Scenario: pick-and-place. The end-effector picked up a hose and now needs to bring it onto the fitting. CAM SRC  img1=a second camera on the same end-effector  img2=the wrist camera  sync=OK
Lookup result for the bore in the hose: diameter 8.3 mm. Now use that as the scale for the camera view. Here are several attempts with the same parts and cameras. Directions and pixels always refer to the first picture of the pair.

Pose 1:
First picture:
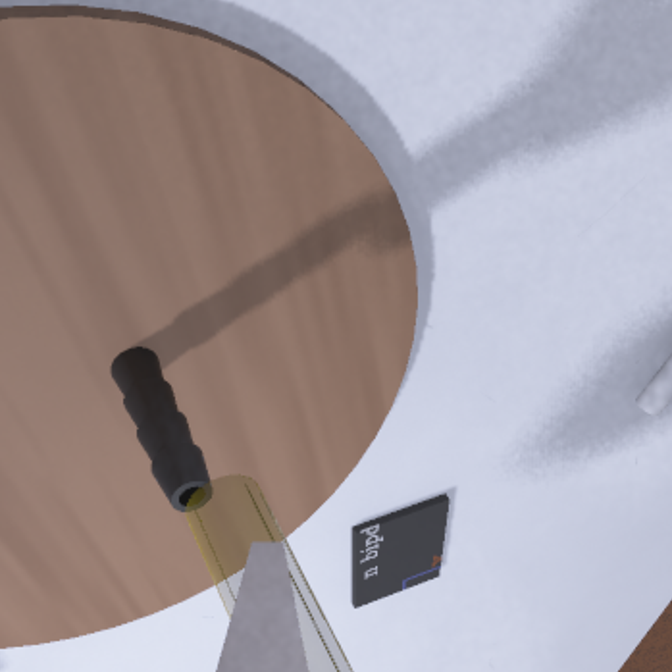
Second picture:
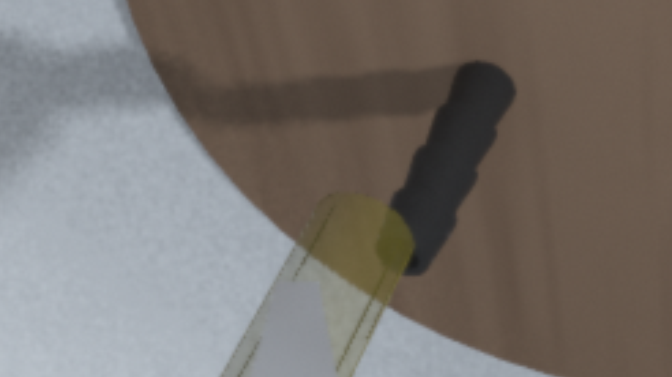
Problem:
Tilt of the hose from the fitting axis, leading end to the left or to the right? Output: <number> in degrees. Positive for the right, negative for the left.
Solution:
0
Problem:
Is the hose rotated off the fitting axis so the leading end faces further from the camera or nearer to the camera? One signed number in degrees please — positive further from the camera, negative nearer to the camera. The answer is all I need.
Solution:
0
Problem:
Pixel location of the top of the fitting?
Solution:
[192, 496]
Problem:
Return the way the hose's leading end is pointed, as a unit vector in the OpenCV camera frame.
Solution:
[-0.38, -0.70, 0.61]

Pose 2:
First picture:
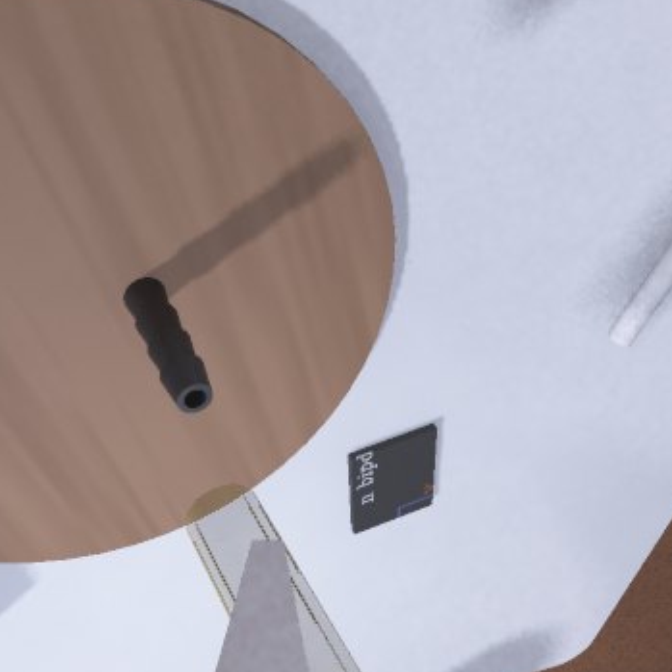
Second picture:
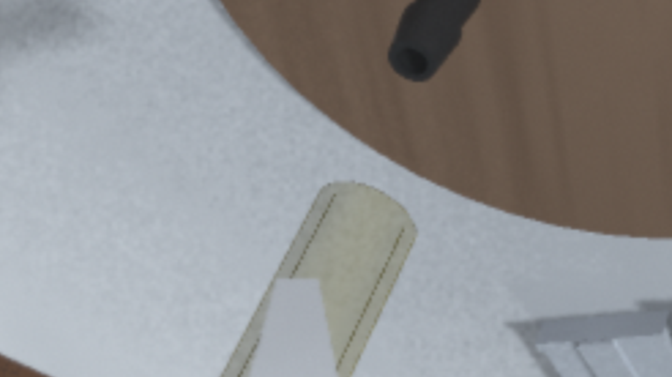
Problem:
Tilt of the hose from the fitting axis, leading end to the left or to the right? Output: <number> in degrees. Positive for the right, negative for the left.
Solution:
-3
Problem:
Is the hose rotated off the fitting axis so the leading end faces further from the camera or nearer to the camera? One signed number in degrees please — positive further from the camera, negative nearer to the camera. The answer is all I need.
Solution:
7
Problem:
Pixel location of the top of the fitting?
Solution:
[195, 398]
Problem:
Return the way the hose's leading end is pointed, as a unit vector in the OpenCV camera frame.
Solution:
[-0.40, -0.61, 0.69]

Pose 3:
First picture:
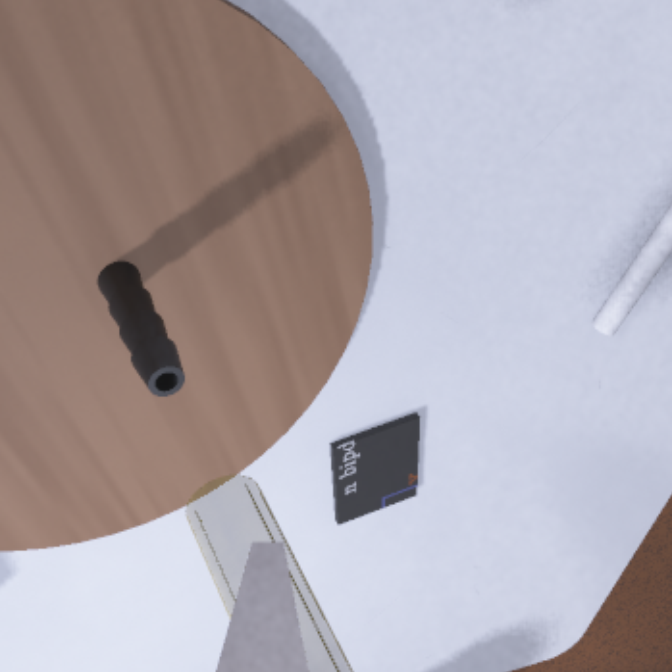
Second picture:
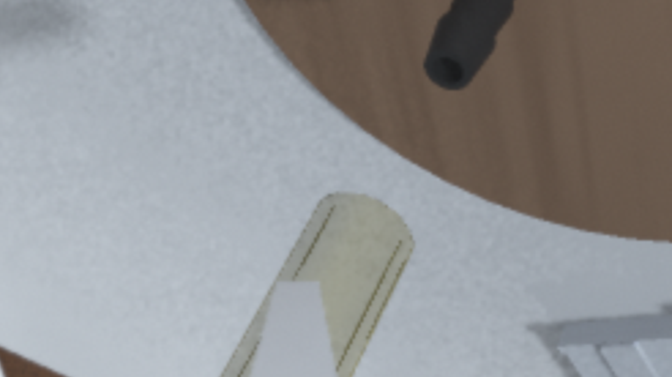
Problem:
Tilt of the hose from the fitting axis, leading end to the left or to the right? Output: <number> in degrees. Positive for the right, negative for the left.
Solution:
0
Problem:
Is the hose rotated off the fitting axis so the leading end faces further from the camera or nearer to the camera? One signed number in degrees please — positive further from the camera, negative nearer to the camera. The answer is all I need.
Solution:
0
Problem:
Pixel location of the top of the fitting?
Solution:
[166, 381]
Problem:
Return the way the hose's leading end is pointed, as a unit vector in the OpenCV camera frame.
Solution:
[-0.38, -0.70, 0.61]

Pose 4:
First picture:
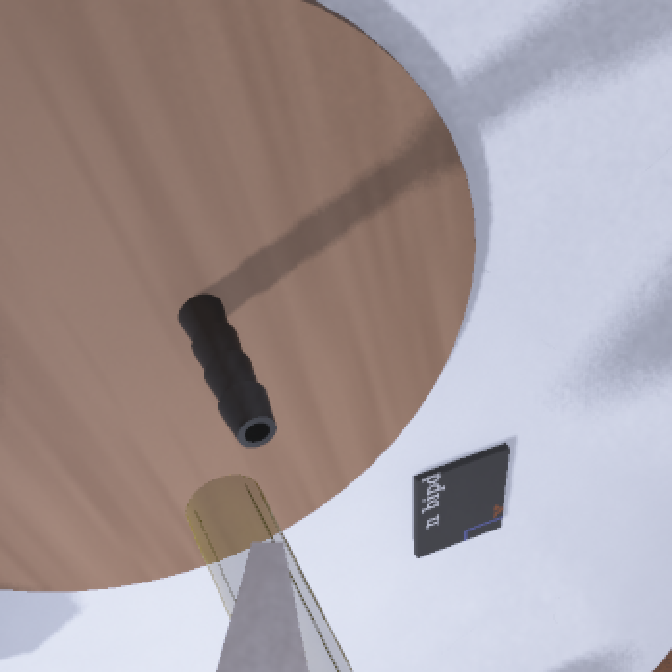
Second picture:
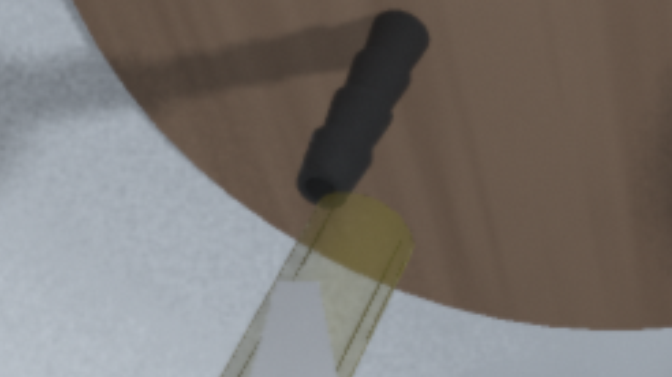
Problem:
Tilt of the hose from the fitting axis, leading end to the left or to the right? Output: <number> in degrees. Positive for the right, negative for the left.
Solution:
-2
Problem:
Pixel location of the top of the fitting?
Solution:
[257, 432]
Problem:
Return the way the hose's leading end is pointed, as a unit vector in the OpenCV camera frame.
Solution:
[-0.38, -0.70, 0.61]
